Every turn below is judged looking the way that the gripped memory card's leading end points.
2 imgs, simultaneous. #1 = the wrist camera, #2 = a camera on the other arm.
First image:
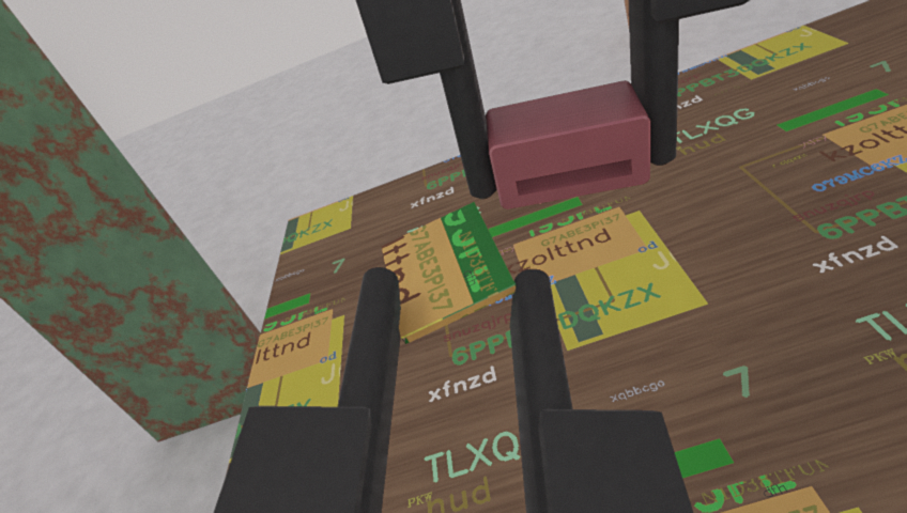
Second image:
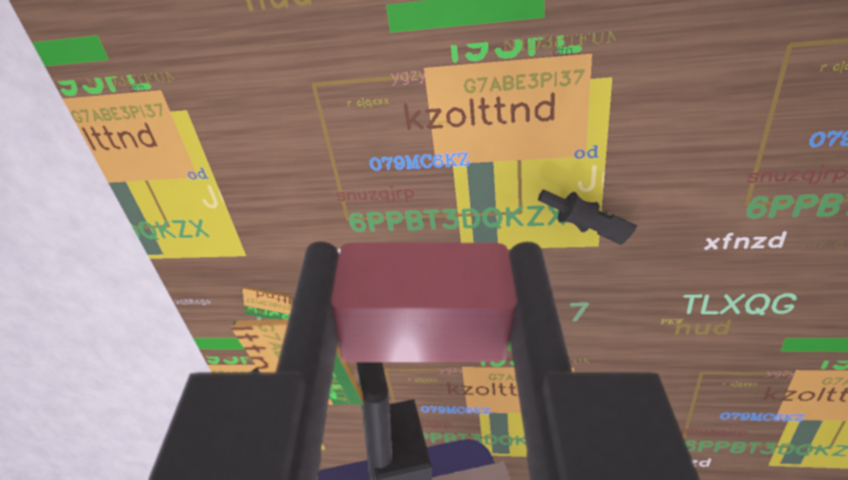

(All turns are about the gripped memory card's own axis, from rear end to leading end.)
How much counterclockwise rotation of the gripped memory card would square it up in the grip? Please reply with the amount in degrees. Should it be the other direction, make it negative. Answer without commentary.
-23
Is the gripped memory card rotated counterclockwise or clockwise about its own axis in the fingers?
counterclockwise
